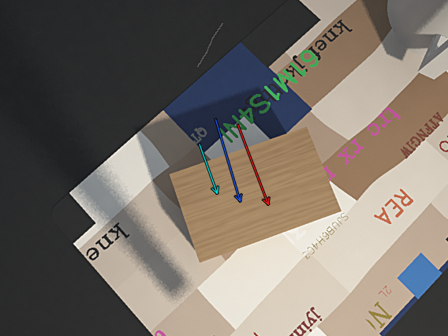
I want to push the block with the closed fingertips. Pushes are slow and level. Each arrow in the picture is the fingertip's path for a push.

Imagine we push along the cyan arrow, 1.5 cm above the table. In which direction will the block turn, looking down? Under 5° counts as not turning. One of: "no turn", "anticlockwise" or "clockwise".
anticlockwise
